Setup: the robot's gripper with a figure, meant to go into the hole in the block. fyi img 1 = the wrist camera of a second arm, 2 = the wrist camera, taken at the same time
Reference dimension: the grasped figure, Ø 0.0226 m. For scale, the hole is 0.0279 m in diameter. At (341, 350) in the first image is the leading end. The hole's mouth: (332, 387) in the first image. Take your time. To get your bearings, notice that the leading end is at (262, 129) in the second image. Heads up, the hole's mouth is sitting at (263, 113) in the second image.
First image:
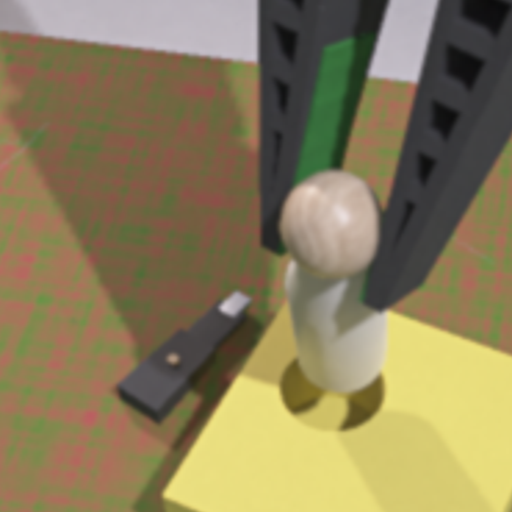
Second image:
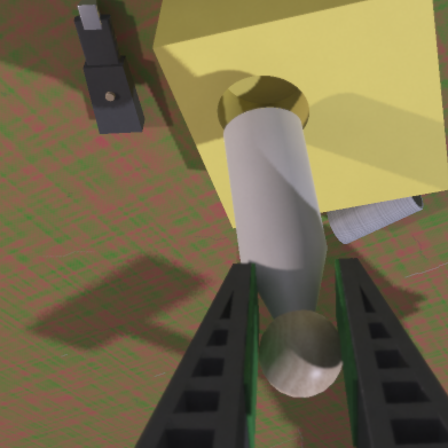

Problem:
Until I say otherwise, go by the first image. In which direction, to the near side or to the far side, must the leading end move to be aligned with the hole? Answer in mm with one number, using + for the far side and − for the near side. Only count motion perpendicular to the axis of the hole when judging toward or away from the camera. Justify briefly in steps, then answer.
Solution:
The first image: leading end at (341, 350), hole at (332, 387)
The second image: leading end at (262, 129), hole at (263, 113)
Let g be the gap along the axis, d the offset away from the first image's camera, and s the offset to the right in the first image
s ≈ 1.8 mm
In the first image it looks 9.4 mm out along the axis: 0.61 g + 0.8 d = 9.4
In the second image it looks 4.7 mm out along the axis: 0.63 g - 0.62 d - 0.47 s = 4.7
Solving: g = 11.6 mm, d = 2.9 mm
=> -2.9

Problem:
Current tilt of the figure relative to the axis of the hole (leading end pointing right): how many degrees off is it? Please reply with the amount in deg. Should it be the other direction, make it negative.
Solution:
3

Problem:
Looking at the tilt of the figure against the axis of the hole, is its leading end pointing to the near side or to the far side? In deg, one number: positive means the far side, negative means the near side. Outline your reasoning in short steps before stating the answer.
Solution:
Leading end at (341, 350)
50 mm back along its center line: (335, 260)
If it were straight, that would be at (350, 199)
The difference has a component of 52.5 px to the near side
At about 3.49 px/mm, that's 52.5 / 3.49 = 15.0 mm
Its tail end leans asin(15.0 / 50) = 17° that way, so its leading end points to the far side
=> 17

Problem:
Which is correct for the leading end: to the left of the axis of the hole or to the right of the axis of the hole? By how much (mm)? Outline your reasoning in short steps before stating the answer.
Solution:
Leading end at (341, 350), hole at (332, 387)
Gap along the axis ≈ 11.8 mm
Pushed straight in, it lands at (340, 379)
Its miss has a component of 6.9 px right
Scale that way ≈ 3.83 px/mm
Offset = 6.9 / 3.83 = 1.8 mm
=> 1.8 mm right
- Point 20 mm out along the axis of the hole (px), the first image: (335, 337)
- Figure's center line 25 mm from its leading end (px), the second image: (275, 206)
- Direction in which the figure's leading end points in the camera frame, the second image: [-0.16, -0.86, 0.49]
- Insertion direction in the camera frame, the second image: [-0.03, -0.70, 0.72]
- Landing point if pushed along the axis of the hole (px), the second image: (262, 104)

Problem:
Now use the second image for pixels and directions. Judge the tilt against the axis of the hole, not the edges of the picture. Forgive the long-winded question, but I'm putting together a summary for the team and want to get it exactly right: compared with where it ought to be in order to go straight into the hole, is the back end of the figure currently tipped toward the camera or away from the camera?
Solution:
Away

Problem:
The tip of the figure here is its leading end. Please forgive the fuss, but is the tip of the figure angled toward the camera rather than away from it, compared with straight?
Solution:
Yes

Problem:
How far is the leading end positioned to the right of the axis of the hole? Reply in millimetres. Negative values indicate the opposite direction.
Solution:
-0.3
